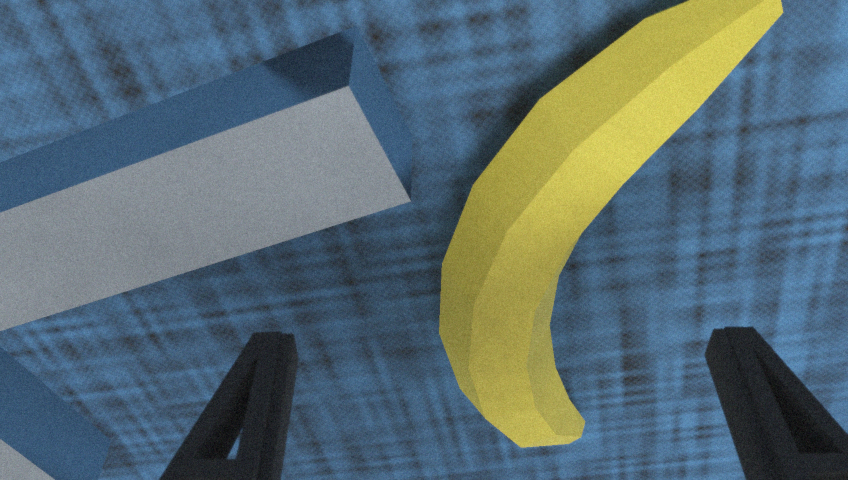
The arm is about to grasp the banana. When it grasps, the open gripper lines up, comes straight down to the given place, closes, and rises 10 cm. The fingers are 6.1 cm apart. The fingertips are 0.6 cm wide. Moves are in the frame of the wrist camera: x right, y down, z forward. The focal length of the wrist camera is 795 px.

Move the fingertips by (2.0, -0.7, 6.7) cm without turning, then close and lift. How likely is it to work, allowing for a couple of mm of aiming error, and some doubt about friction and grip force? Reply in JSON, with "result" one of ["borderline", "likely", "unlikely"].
{"result": "borderline"}

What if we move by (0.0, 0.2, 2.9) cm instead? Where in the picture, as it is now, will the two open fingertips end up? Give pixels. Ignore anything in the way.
(322, 332) and (650, 329)

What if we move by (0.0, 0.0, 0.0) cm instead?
(296, 347) and (707, 343)

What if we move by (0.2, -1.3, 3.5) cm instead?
(334, 253) and (651, 249)

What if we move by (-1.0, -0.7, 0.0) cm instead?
(232, 299) and (642, 294)
